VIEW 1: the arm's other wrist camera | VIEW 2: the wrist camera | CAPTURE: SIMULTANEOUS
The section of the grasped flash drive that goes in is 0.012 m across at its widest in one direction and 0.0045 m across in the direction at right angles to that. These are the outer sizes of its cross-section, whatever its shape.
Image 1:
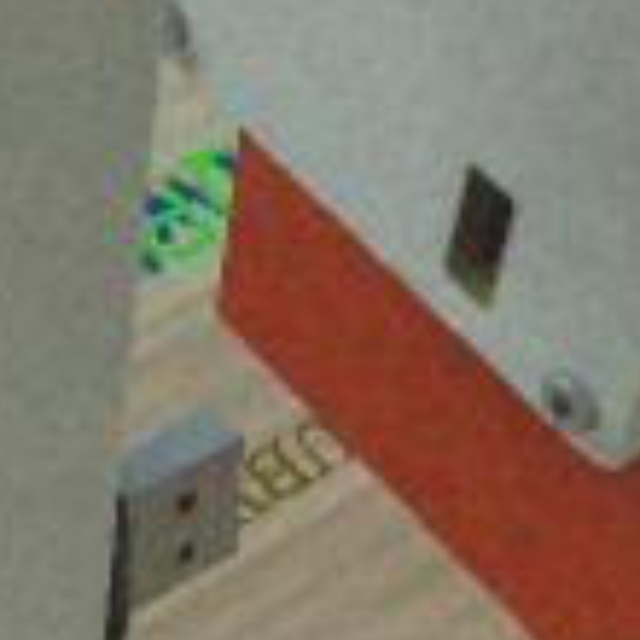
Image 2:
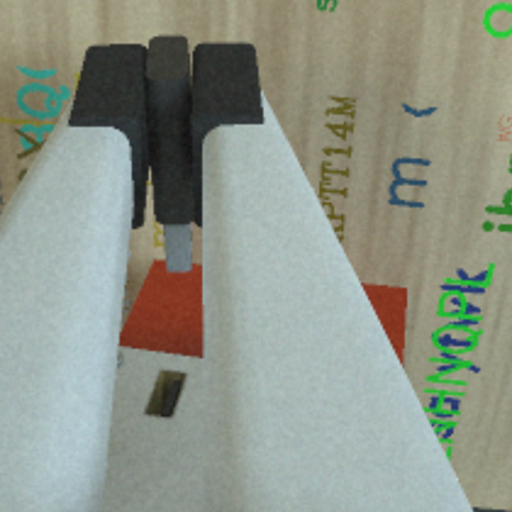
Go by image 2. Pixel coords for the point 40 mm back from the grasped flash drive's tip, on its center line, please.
(167, 57)
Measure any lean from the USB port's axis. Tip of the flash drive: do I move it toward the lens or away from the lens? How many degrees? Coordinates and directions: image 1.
Toward the lens, 6°
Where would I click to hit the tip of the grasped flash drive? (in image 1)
(223, 481)
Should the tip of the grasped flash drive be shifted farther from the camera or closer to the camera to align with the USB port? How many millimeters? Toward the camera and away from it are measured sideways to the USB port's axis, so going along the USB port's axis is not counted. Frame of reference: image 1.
Closer, 11.4 mm
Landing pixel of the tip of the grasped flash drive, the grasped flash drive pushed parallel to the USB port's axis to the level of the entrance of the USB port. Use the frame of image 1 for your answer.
(451, 342)
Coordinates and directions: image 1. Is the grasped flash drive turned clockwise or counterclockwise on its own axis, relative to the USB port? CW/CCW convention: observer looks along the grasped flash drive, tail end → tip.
Counterclockwise
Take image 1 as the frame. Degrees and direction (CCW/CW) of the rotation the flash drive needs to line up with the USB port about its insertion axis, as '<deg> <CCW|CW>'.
12 CW
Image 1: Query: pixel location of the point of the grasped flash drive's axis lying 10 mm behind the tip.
(122, 537)
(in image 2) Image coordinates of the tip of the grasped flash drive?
(179, 250)
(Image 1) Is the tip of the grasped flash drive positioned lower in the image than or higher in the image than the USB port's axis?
Lower
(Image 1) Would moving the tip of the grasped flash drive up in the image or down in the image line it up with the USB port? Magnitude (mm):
Up, 6.0 mm
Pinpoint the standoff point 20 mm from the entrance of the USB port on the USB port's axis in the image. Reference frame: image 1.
(279, 353)
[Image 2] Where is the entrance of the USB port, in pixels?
(166, 393)
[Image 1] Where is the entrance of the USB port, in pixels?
(479, 237)
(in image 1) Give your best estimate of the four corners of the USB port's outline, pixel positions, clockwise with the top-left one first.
(471, 162), (516, 203), (486, 309), (444, 269)
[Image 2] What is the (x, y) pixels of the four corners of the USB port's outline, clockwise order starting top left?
(161, 370), (186, 373), (171, 418), (144, 414)
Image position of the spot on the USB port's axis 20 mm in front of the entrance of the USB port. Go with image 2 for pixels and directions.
(163, 309)
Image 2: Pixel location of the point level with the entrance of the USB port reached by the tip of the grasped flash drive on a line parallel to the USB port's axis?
(181, 350)
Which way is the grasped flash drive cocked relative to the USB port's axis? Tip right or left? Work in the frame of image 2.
Right
